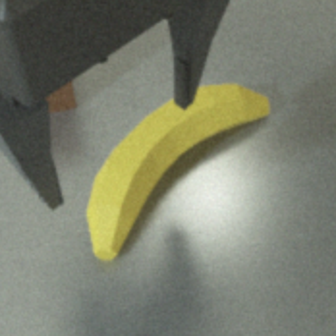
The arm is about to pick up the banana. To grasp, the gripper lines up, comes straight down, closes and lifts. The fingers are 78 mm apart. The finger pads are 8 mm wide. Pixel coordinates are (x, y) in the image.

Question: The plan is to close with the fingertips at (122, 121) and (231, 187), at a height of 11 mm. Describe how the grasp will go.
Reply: It's held firmly, and lifts cleanly.
